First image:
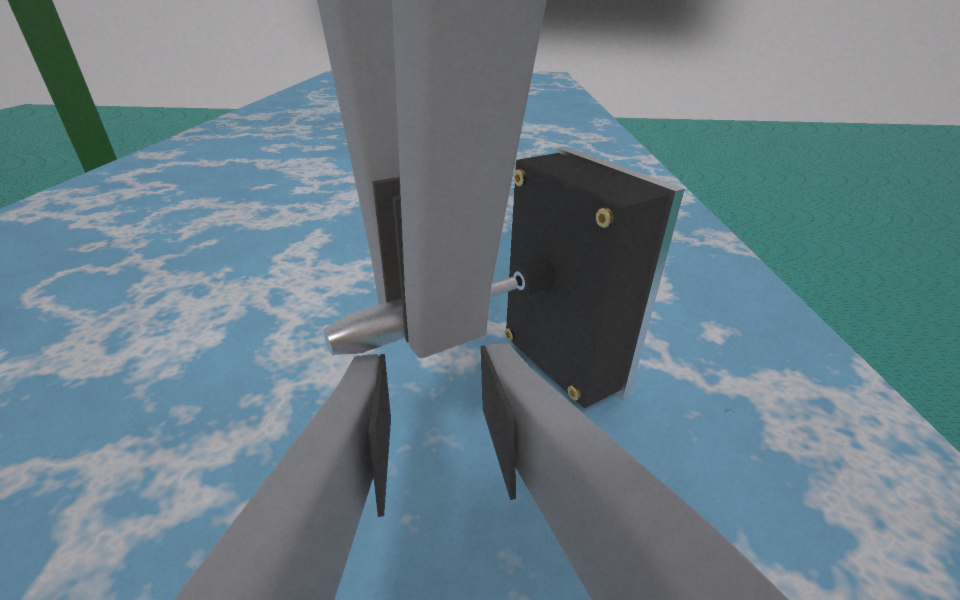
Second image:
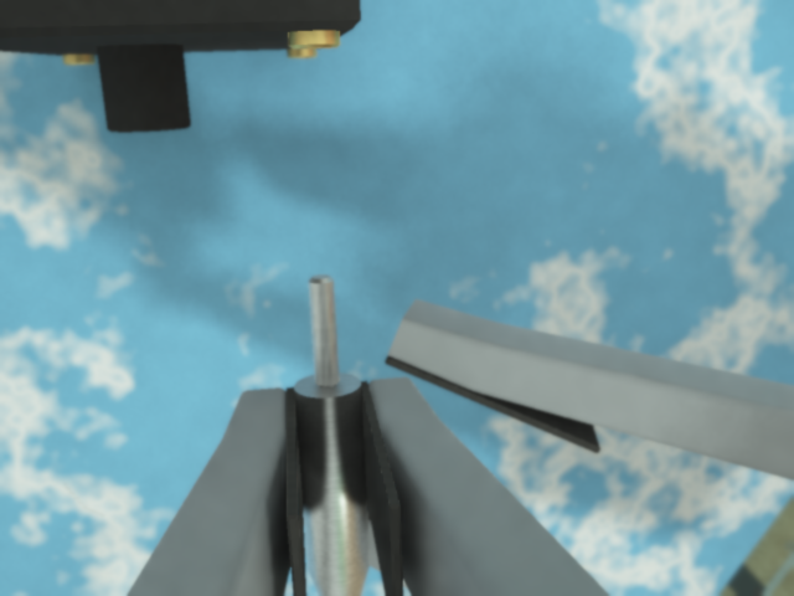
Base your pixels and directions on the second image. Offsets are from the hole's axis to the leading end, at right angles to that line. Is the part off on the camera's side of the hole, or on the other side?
the camera's side
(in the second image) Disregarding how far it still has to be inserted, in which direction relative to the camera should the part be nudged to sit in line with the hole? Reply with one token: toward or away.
away
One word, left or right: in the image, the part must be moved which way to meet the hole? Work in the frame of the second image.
left
